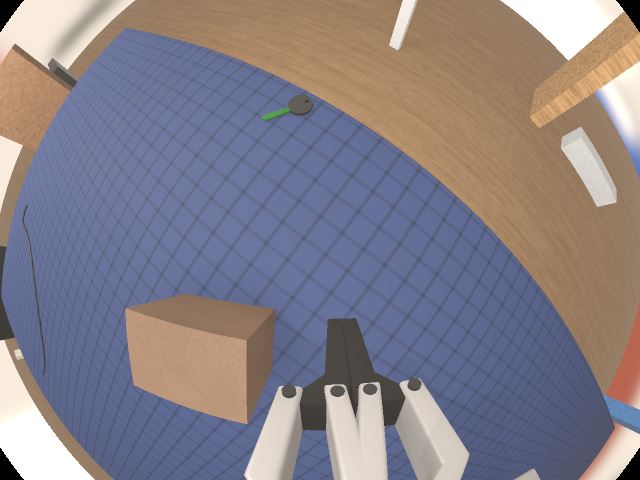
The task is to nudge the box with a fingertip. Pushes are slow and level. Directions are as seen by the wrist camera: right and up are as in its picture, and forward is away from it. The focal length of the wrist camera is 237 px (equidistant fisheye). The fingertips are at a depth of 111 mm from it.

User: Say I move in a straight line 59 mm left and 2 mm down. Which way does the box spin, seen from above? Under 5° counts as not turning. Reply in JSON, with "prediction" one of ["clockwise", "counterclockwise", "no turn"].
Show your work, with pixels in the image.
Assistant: The push goes from (341, 332) to (228, 331).
In the image, it goes mostly left.
The center of mass is at (206, 347). Projected to the push's height, it's at (184, 364).
The push's line passes above the center of mass.
Pushing left, above the center of mass, turns it counterclockwise.
Answer: {"prediction": "counterclockwise"}
